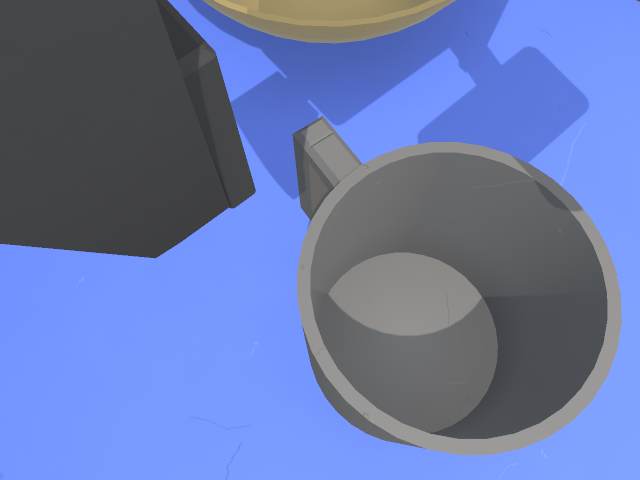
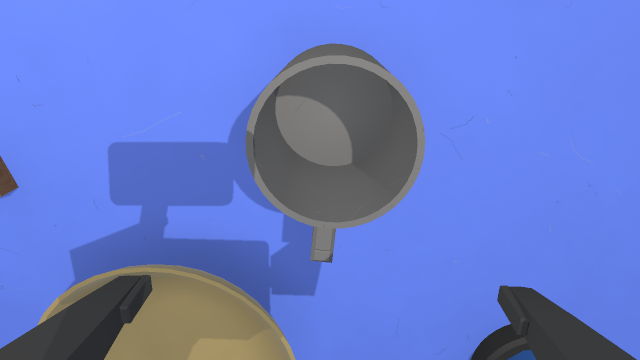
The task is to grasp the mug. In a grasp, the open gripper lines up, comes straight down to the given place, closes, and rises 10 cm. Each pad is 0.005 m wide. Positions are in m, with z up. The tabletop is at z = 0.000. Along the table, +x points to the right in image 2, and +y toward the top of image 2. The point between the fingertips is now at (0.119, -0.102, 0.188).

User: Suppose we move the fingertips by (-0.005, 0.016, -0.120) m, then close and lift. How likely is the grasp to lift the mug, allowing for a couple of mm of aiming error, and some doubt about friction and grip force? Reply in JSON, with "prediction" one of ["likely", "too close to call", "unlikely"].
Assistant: {"prediction": "unlikely"}

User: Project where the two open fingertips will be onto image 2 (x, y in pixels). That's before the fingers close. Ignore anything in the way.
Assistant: (228, 123) and (409, 127)

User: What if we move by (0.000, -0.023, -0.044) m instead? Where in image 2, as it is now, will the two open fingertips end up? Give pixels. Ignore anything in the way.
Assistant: (204, 268) and (447, 275)

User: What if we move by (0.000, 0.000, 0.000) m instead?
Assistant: (152, 282) and (497, 292)

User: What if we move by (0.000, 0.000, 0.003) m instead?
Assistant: (147, 288) and (501, 298)
